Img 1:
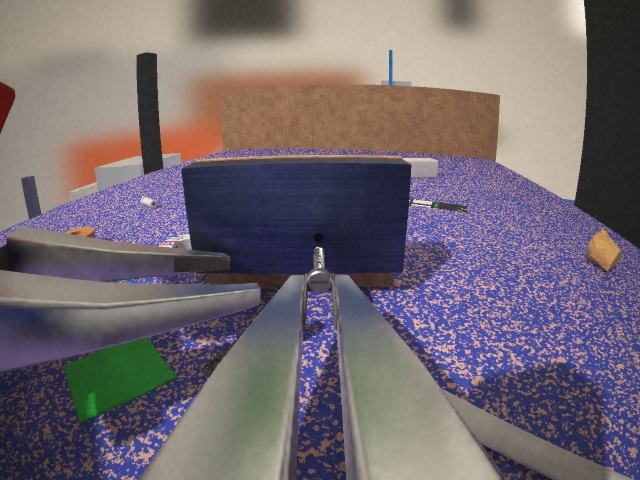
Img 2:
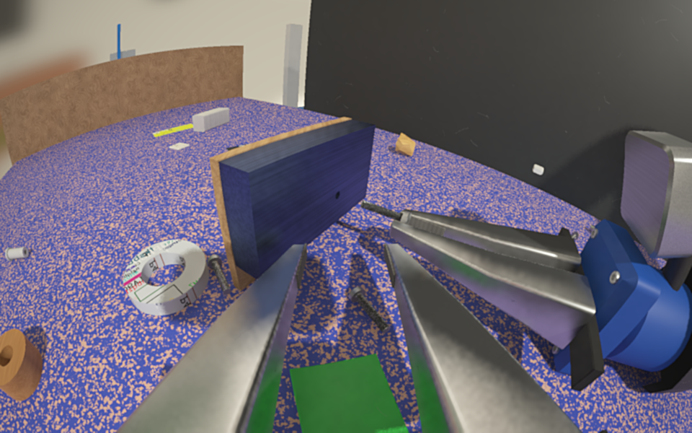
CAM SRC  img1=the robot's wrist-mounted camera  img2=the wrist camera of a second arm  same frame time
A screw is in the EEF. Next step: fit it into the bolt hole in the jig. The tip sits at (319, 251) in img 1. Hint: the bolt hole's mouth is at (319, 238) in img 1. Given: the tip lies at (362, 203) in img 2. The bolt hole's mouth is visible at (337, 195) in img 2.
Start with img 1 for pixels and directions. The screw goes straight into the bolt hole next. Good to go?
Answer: Yes. It's lined up and straight, so push it straight in.
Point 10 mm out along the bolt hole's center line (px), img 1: (319, 247)
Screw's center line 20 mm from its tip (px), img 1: (319, 277)
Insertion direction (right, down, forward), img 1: [0.00, -0.37, 0.93]
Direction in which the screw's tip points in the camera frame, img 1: [-0.01, -0.37, 0.93]
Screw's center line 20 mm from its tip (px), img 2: (401, 217)
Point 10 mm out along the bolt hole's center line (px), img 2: (355, 201)
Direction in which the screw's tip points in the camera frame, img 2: [-0.86, -0.33, 0.39]
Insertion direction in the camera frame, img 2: [-0.86, -0.33, 0.39]
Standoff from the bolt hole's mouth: 13.7 mm
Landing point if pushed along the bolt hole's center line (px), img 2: (337, 195)
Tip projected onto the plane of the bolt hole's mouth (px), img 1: (319, 238)
